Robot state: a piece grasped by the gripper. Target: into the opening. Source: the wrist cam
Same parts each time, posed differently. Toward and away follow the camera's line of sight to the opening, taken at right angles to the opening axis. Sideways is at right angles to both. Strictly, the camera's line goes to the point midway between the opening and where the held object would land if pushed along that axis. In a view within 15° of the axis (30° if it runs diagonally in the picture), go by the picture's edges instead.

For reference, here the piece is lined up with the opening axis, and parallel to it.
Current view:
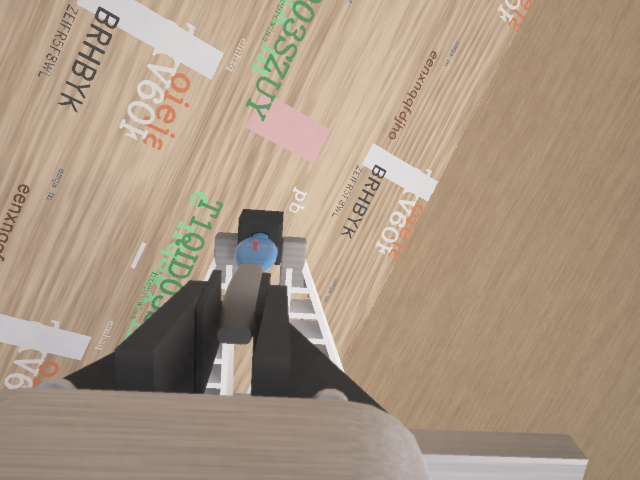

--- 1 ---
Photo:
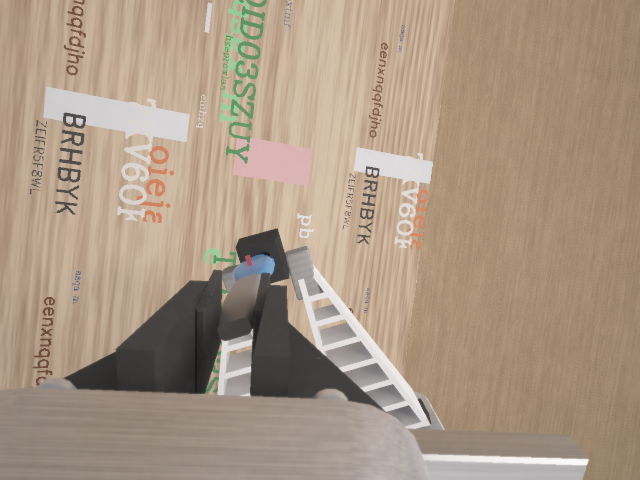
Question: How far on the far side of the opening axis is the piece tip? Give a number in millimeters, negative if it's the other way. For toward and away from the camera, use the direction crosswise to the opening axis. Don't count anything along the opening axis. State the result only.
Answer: 0.6

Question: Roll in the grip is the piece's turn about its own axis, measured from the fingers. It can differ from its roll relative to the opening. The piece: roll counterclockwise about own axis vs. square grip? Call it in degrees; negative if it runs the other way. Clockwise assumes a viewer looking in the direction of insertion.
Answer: 20.7

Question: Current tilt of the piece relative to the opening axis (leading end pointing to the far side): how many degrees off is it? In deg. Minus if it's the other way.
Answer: 2.7

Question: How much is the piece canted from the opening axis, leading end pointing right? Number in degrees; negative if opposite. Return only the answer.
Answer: 1.5
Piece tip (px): [257, 257]
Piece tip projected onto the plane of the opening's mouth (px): [257, 257]

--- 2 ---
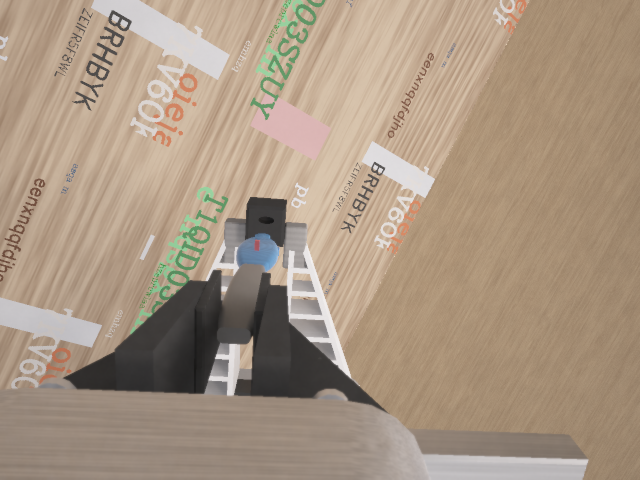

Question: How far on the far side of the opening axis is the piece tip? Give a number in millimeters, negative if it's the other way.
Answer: 0.2

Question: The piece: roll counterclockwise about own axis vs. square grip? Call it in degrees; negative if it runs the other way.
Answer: -0.2

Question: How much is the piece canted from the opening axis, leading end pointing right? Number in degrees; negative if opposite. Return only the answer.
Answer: 0.4
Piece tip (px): [262, 236]
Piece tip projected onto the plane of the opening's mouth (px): [266, 221]

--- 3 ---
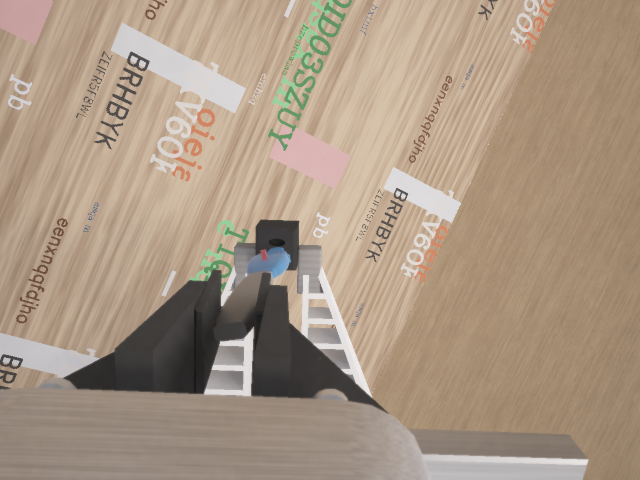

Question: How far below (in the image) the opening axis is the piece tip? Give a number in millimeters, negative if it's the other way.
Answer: 1.1

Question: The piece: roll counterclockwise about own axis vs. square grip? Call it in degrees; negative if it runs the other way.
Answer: 14.2

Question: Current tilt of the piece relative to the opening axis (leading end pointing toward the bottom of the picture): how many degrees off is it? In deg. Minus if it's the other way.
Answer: 0.6

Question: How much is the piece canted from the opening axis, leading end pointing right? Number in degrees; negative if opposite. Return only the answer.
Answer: 2.0
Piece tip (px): [276, 250]
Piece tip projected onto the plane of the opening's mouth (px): [278, 245]

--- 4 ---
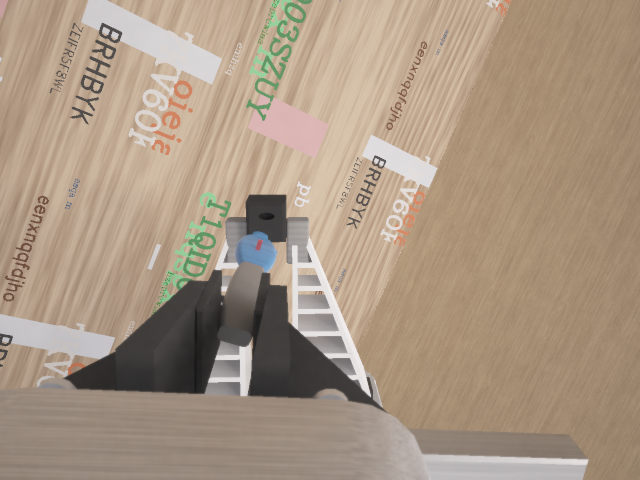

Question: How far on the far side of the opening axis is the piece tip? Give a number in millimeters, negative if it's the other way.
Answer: 2.0

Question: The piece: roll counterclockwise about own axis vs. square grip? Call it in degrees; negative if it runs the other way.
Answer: -15.3

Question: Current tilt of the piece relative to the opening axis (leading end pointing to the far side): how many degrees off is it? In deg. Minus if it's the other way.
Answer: -0.7

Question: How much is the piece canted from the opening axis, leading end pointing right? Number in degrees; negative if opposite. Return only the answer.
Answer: -0.2
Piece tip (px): [260, 234]
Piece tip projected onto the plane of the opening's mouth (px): [264, 220]

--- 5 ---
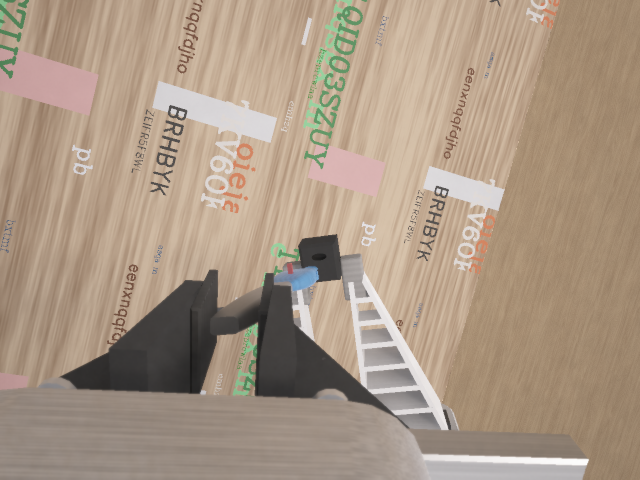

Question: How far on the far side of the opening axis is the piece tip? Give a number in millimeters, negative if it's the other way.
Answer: -1.8

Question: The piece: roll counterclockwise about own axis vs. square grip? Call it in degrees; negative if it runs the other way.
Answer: 12.4

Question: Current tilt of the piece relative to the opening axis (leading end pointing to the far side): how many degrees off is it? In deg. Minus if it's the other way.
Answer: 2.5

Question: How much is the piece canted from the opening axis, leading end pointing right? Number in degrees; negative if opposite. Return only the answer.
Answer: 10.1
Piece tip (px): [310, 269]
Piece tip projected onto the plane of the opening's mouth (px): [317, 251]

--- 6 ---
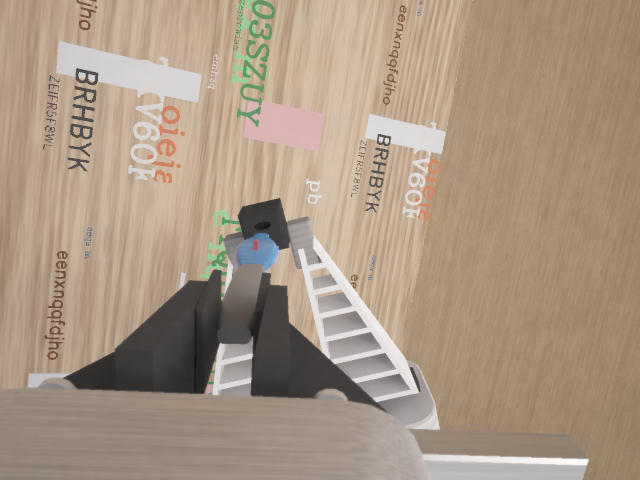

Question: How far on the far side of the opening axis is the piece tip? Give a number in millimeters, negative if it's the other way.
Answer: 1.5

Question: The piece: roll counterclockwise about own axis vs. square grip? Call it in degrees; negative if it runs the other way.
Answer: 2.8

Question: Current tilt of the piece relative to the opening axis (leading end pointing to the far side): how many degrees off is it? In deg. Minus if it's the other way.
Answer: -0.2

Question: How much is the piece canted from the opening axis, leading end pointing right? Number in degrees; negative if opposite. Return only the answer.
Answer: 0.3
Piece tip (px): [261, 235]
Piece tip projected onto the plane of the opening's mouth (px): [263, 229]

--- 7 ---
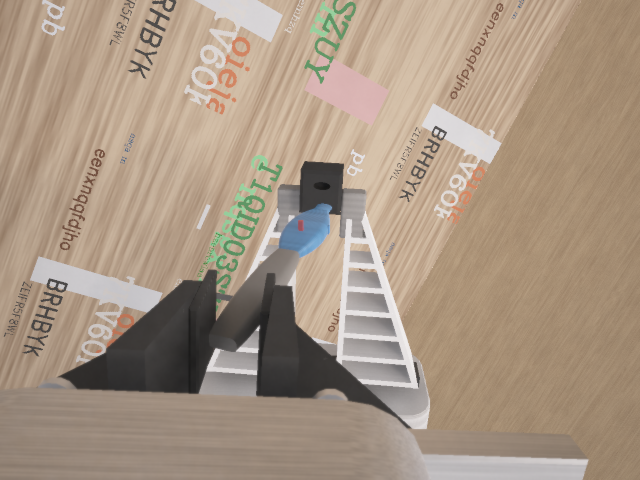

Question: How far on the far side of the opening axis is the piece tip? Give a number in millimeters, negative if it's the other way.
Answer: 2.9

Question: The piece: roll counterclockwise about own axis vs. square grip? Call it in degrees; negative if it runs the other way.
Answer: 6.7

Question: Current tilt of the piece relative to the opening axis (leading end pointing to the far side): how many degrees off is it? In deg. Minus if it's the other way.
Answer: -11.2

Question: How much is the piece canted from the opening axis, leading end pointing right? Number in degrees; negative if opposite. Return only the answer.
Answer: 12.2
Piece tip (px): [324, 206]
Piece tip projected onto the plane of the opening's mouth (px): [327, 195]
